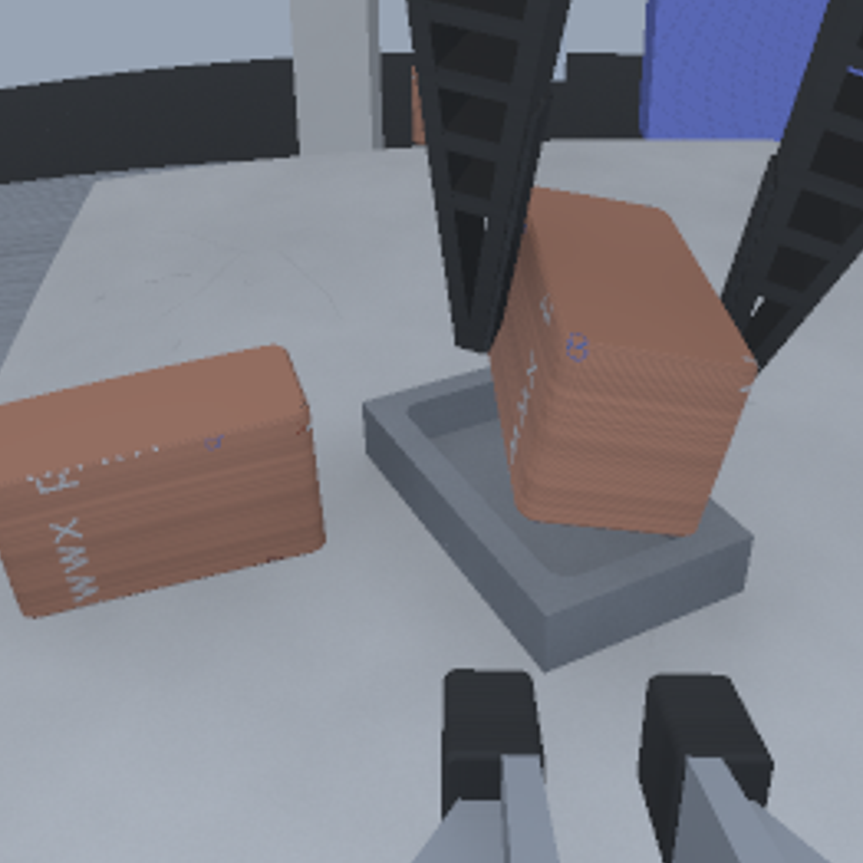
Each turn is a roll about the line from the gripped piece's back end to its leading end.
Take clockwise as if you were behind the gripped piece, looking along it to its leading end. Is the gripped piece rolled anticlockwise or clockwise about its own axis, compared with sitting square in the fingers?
Anticlockwise
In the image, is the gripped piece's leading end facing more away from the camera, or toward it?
Away
